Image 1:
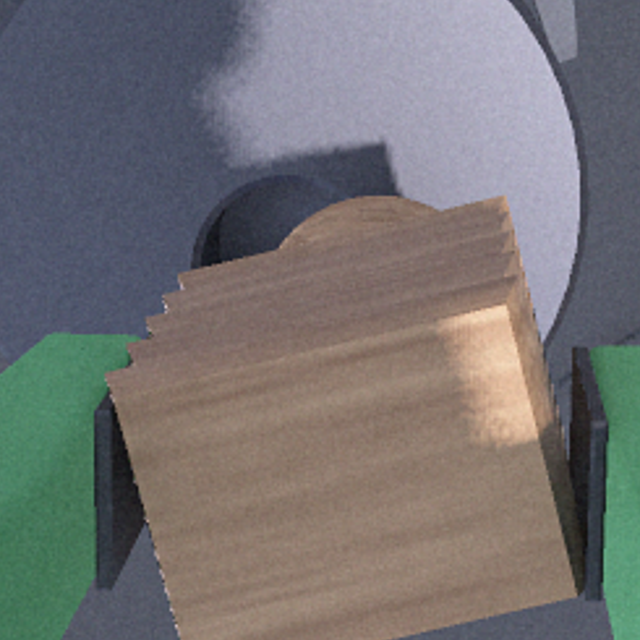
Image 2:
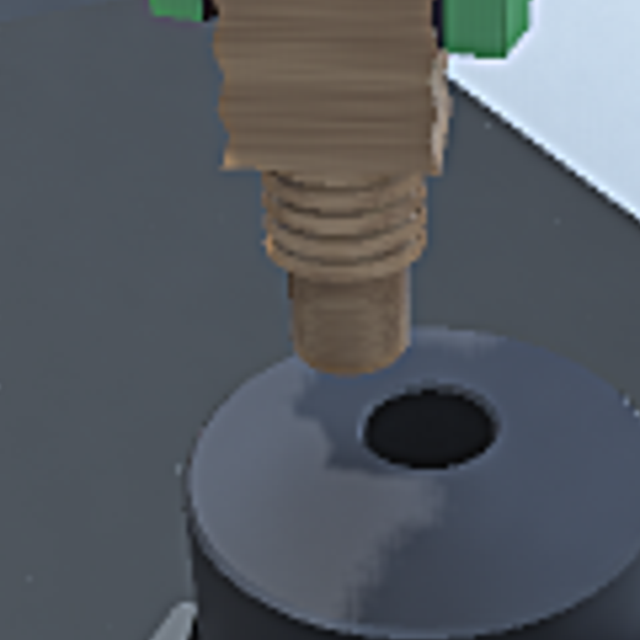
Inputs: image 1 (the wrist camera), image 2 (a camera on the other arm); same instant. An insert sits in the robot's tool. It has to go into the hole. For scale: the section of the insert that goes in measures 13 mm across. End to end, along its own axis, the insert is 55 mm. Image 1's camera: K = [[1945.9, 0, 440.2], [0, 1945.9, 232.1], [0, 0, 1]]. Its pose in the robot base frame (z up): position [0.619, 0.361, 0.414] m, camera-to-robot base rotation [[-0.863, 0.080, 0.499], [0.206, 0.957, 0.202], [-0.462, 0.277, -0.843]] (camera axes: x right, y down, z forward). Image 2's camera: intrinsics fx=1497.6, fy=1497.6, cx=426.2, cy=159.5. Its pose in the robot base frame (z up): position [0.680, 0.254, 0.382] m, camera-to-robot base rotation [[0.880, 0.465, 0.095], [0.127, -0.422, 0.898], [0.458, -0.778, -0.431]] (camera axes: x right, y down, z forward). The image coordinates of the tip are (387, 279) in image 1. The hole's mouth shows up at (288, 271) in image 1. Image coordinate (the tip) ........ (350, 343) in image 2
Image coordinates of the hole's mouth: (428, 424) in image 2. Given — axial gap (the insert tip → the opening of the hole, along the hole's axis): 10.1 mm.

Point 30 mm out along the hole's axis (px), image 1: (250, 357)
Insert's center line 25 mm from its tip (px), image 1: (373, 355)
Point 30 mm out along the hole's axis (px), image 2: (425, 190)
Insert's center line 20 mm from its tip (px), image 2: (343, 184)
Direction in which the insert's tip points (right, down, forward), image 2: [0.01, 0.89, 0.46]
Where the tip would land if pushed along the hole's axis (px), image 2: (354, 416)
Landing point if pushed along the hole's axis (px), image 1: (391, 255)

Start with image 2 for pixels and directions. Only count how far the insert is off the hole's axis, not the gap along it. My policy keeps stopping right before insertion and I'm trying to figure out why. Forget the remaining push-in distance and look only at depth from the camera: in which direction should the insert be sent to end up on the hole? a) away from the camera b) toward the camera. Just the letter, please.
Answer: b

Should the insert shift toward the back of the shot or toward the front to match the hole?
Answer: Toward the front

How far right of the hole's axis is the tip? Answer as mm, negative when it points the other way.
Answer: -8

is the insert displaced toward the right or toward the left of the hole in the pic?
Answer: toward the left

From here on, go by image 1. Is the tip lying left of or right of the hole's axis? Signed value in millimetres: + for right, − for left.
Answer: 9

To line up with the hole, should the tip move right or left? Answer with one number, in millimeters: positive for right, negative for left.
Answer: -9
